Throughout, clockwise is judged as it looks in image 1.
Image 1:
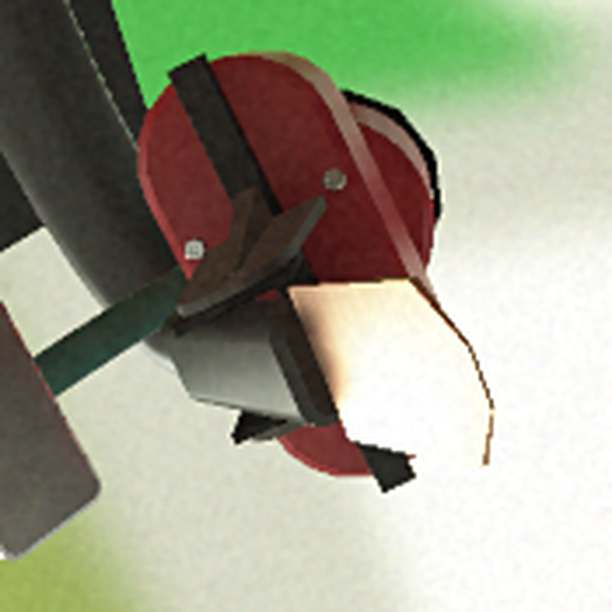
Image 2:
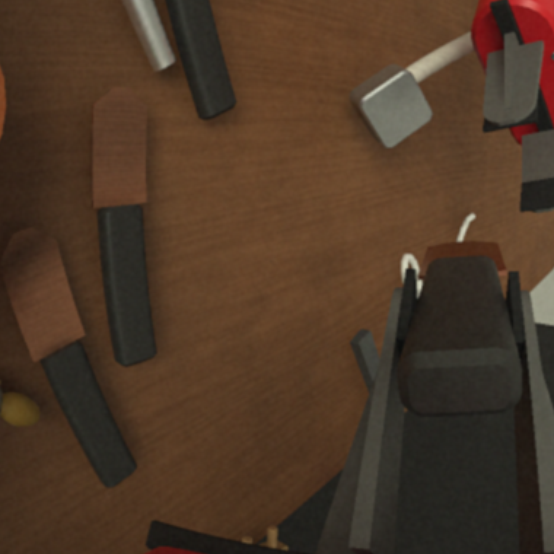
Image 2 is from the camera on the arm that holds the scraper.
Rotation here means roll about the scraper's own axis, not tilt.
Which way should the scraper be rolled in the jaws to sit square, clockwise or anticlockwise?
anticlockwise

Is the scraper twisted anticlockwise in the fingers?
no
